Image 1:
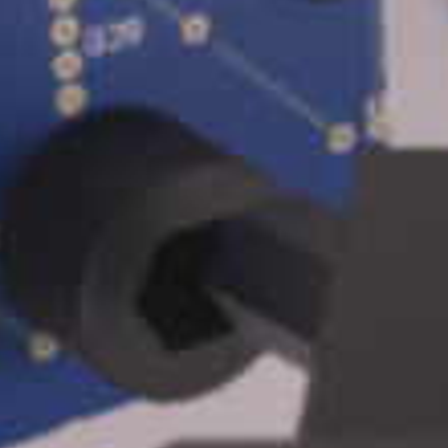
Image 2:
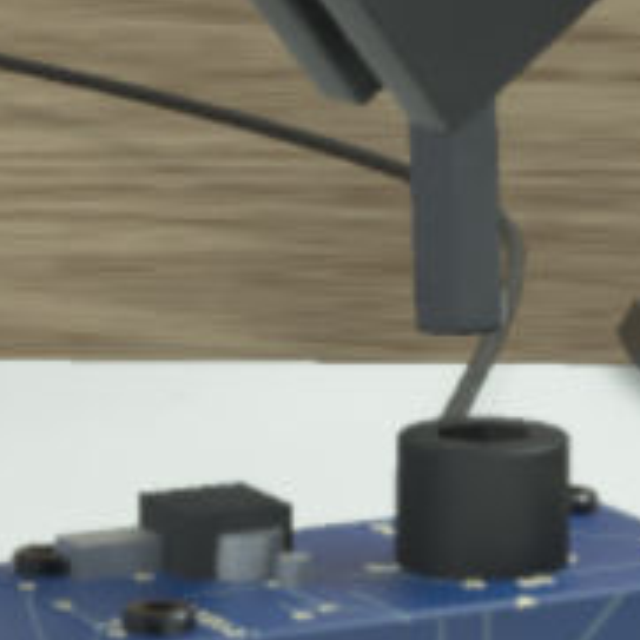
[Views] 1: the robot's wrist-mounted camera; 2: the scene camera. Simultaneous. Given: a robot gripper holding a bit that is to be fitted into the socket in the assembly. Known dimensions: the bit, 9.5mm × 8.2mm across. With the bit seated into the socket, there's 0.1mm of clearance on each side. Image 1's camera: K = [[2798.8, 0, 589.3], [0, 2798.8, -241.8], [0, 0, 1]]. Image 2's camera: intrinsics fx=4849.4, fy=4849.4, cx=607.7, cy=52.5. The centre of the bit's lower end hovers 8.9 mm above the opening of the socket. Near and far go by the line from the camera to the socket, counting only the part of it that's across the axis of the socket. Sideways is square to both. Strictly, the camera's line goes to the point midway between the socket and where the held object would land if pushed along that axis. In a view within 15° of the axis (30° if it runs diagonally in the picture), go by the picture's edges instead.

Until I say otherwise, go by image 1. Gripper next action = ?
Swing the bit's back end 2.4° down in the image and 3.5° farther from the camera, pivoting on its leading end. Move the bit 0.0036 m down in the image and 0.0034 m farther from the camera. Then push it straight in.
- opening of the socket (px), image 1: [198, 284]
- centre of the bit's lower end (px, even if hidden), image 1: [269, 261]
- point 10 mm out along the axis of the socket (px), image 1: [281, 341]
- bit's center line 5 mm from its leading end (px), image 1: [312, 285]
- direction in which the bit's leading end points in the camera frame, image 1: [-0.60, -0.14, 0.78]
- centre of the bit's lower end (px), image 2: [460, 330]
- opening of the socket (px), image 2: [483, 432]
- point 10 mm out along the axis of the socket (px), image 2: [485, 328]
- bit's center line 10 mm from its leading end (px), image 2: [456, 225]
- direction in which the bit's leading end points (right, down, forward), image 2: [0.03, 1.00, 0.08]
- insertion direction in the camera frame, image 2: [-0.02, 0.99, 0.13]
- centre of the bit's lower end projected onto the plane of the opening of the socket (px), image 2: [458, 422]
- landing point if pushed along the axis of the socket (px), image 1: [195, 213]
